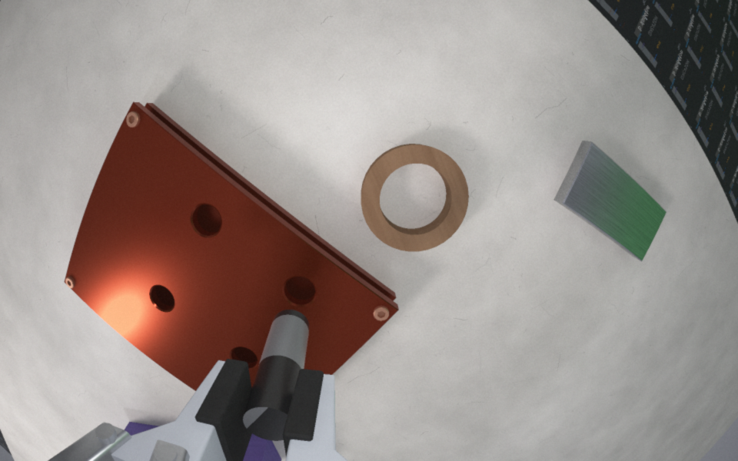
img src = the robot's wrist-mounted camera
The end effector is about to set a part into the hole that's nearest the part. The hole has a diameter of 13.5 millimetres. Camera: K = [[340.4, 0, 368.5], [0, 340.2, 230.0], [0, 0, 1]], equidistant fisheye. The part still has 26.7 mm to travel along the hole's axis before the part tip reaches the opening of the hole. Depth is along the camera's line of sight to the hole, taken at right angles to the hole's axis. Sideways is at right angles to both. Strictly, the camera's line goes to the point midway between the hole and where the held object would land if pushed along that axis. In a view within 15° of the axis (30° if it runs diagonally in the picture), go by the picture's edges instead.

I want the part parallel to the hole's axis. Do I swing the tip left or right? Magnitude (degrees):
right, 2°
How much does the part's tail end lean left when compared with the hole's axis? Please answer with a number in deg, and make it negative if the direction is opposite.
-2
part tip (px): [291, 325]
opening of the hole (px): [299, 291]
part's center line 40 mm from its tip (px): [272, 408]
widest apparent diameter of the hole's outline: 32 px
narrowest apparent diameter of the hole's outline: 28 px
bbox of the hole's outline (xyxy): [283, 277, 315, 305]
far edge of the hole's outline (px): [295, 304]
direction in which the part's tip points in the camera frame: [-0.07, -0.29, 0.95]
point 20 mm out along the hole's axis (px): [291, 316]
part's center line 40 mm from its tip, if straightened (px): [266, 407]
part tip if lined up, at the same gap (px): [288, 326]
